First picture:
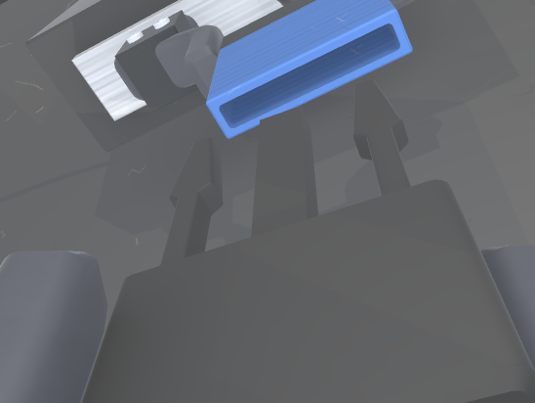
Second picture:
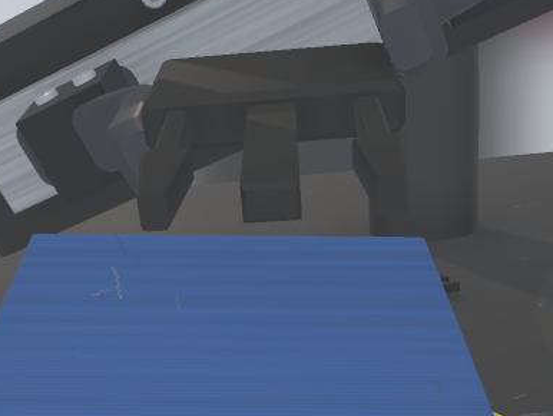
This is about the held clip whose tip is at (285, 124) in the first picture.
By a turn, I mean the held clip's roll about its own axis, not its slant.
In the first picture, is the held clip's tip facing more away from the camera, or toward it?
Away
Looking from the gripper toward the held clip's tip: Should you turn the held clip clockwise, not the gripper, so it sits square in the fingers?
Yes
